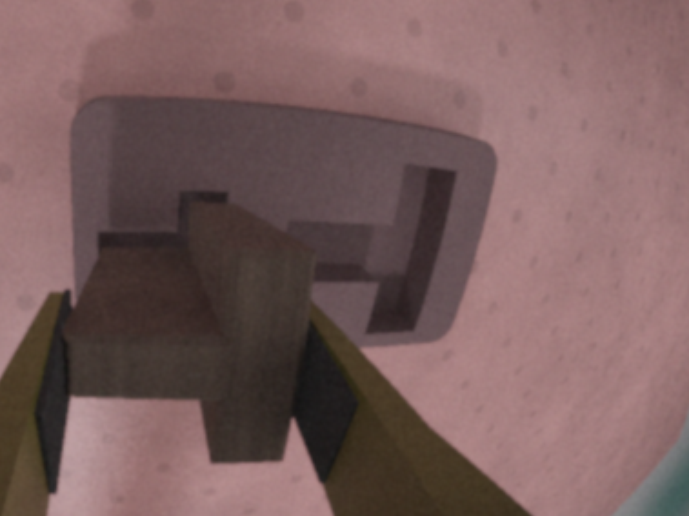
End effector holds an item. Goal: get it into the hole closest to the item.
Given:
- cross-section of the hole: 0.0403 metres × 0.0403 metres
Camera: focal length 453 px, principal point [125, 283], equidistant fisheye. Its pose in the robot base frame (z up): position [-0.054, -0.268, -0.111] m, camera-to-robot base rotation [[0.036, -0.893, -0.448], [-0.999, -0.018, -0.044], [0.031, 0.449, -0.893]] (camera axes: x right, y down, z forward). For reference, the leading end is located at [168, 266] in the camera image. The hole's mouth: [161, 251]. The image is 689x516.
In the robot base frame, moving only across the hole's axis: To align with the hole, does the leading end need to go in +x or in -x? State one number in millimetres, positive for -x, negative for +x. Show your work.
Move right ≈ -0.9 mm, along [0.31, -0.95, 0.00]
Move away from the camera ≈ -0.3 mm, along [-0.95, -0.31, 0.00]
x: -0.9 × 0.31 + -0.3 × -0.95 = 0.0 mm
Answer: 0.0
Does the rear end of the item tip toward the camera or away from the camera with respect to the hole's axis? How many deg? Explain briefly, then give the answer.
Leading end at [168, 266]
50 mm back along its center line: [178, 329]
If it were straight, that would be at [196, 371]
The difference has a component of 41.2 px toward the camera
At about 4.11 px/mm, that's 41.2 / 4.11 = 10.0 mm
Its rear end leans asin(10.0 / 50) = 12° that way, so its leading end points away from the camera
Answer: Toward, 12°
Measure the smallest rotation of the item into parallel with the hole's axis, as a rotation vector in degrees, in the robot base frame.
[5, -11, 0]
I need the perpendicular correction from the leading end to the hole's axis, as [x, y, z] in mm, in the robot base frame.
[0.0, 0.9, 0.0]
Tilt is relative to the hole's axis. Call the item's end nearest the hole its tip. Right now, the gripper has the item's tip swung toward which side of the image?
Right
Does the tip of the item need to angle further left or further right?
Further left
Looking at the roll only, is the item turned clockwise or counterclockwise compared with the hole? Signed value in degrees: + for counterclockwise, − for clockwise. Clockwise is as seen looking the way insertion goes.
1
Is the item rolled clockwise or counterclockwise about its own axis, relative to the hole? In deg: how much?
Counterclockwise, 1°
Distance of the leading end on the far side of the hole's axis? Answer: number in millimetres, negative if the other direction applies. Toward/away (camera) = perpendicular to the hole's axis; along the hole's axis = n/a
0.3
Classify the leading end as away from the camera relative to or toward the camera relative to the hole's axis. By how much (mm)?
Away, 0.3 mm
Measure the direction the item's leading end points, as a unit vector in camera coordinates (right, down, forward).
[0.05, -0.28, 0.96]
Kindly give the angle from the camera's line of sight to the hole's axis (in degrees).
24°
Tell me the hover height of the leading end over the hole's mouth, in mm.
11.3 mm
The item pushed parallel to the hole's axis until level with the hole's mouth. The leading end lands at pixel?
[164, 251]
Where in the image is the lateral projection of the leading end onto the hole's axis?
[165, 266]
